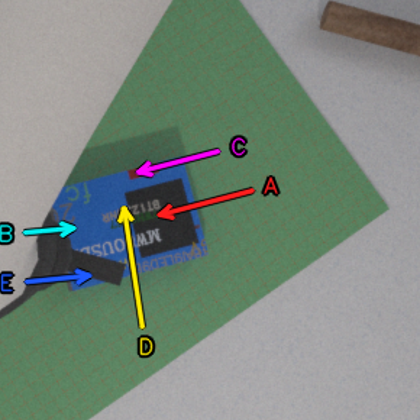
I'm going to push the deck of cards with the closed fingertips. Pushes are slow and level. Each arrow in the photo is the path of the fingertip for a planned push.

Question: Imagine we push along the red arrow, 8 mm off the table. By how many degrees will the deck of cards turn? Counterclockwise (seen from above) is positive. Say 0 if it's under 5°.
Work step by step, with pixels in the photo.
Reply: The push goes from (252, 190) to (159, 214).
In the photo, it goes mostly left.
The center of mass is at (126, 223).
The push's line passes through the center of mass.
Pushing left, through the center of mass, slides it with almost no turn.
Answer: 0
